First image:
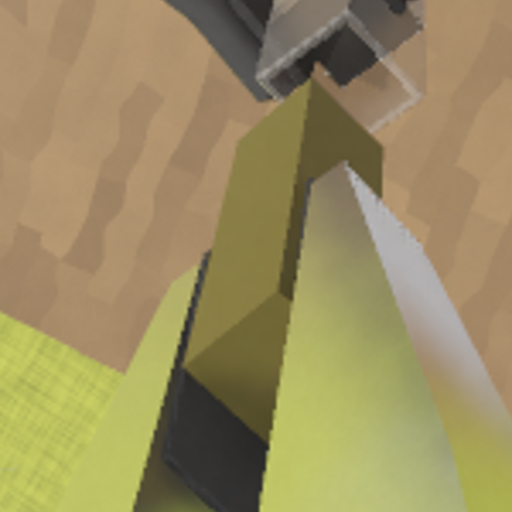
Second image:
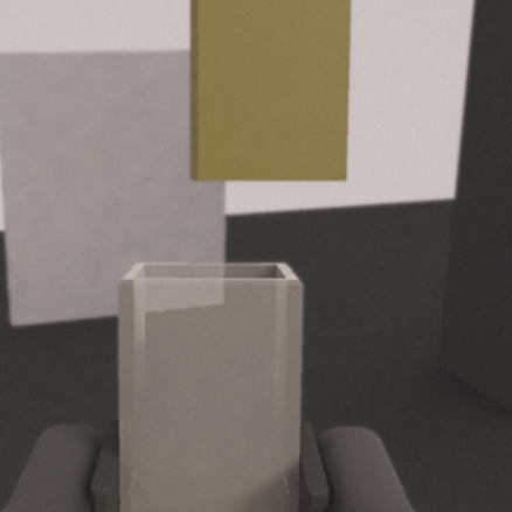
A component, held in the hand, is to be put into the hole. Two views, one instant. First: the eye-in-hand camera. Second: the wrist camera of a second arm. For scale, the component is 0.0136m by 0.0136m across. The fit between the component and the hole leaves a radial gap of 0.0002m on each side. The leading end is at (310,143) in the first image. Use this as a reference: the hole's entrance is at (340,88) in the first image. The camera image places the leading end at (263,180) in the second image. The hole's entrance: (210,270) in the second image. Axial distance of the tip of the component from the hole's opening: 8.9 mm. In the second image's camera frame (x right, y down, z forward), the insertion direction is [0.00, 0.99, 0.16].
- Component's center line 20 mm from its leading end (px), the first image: (298,224)
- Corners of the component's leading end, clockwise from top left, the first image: (238,140), (311,77), (383,147), (309,208)
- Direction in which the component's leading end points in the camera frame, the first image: [0.10, -0.30, 0.95]
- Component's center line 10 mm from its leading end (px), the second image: (264,75)
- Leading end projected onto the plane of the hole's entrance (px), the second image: (261,270)
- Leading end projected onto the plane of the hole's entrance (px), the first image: (315,112)
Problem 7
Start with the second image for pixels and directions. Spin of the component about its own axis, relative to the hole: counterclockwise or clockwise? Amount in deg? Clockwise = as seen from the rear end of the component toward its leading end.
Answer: 4.1° counterclockwise
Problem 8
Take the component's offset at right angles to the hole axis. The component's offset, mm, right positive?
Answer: 5 mm
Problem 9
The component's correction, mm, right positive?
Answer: -5 mm
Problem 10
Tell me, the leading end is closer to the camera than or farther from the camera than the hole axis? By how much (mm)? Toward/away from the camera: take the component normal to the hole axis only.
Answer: 1 mm farther
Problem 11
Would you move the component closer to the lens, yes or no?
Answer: Yes
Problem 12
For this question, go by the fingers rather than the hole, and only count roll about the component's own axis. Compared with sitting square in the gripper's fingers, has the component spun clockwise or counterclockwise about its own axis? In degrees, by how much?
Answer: 4.1° counterclockwise
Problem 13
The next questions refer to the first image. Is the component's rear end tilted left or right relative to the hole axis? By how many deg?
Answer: 0.0°
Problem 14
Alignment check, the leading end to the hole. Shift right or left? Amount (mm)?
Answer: 3 mm right
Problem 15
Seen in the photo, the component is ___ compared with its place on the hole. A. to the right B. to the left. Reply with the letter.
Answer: B
